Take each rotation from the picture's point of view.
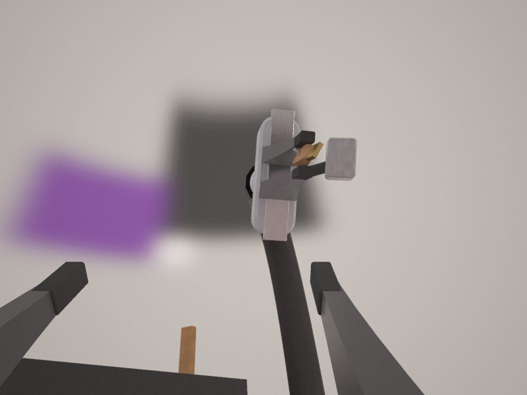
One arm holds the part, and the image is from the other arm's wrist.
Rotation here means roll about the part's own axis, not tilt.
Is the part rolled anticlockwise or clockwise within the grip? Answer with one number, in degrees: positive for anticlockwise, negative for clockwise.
-27
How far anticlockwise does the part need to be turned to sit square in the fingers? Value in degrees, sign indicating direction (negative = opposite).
27
